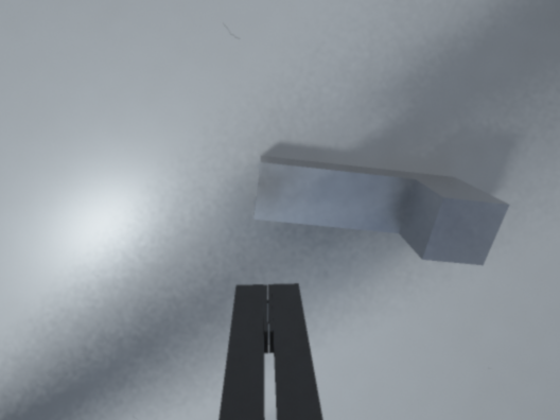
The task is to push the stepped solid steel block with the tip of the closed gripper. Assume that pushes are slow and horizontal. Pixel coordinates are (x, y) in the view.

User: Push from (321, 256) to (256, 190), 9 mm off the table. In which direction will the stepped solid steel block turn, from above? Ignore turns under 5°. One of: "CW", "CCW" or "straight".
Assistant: CW
